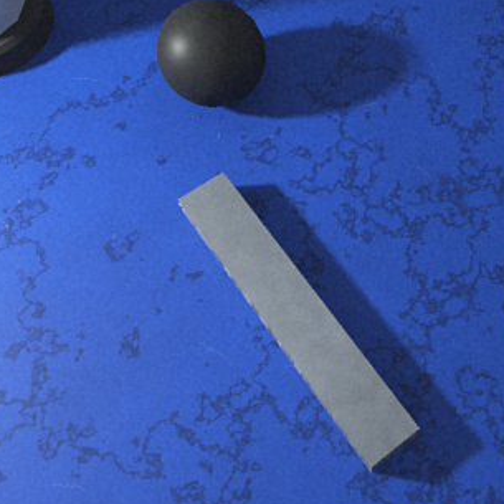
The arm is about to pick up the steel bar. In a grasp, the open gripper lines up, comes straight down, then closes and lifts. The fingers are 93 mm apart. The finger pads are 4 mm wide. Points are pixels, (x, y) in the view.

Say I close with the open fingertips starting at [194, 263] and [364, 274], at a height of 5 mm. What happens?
It swings in the fingers, since they grip too far from its center of mass.
